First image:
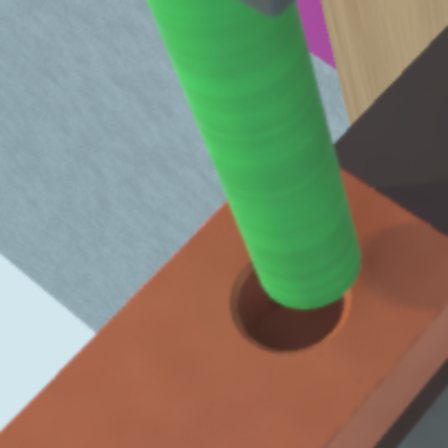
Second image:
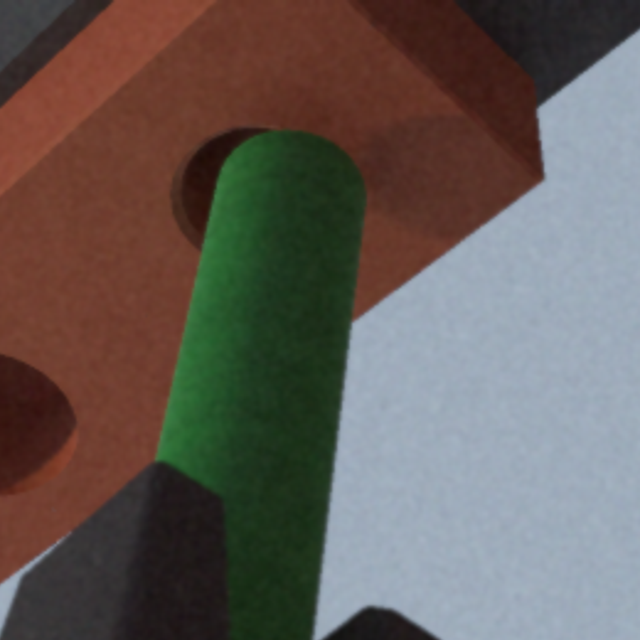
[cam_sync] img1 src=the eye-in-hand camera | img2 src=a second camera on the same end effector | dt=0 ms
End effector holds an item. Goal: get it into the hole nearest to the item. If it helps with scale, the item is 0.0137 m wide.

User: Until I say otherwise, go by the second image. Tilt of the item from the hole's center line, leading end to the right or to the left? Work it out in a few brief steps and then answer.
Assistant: Leading end at (291, 196)
30 mm back along its center line: (257, 395)
If it were straight, that would be at (283, 414)
The difference has a component of 27.4 px to the left
At about 12.41 px/mm, that's 27.4 / 12.41 = 2.2 mm
Its tail end leans asin(2.2 / 30) = 4° that way, so its leading end points to the right
Answer: Right

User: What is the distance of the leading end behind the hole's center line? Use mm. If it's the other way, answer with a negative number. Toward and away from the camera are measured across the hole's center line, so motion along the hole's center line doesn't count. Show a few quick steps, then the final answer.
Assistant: The second image: leading end at (291, 196), hole at (257, 199)
The first image: leading end at (309, 263), hole at (290, 298)
Let g be the gap along the axis, d the offset away from the second image's camera, and s the offset to the right in the second image
s ≈ 3.1 mm
In the second image it looks -0.4 mm out along the axis: 0.58 g + 0.82 d - 0.01 s = -0.4
In the first image it looks 3.9 mm out along the axis: 0.47 g - 0.87 d - 0.15 s = 3.9
Solving: g = 3.7 mm, d = -3.0 mm
Answer: -3.0

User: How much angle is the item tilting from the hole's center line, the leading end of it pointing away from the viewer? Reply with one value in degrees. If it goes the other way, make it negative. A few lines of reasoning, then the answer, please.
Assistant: Leading end at (291, 196)
30 mm back along its center line: (257, 395)
If it were straight, that would be at (283, 414)
The difference has a component of 16.5 px toward the viewer
At about 9.41 px/mm, that's 16.5 / 9.41 = 1.8 mm
Its tail end leans asin(1.8 / 30) = 3° that way, so its leading end points away from the viewer
Answer: 3

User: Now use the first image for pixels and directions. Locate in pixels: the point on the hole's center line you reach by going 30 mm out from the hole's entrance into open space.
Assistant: (259, 173)

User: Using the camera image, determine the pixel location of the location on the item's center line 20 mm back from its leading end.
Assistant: (280, 173)

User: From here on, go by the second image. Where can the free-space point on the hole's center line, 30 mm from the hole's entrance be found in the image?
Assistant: (245, 411)

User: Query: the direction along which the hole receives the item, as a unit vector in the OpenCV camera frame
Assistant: [0.04, -0.72, 0.69]

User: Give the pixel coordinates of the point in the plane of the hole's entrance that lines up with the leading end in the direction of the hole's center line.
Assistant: (292, 173)

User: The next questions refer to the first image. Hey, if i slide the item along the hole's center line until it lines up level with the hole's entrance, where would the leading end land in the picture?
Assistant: (312, 276)
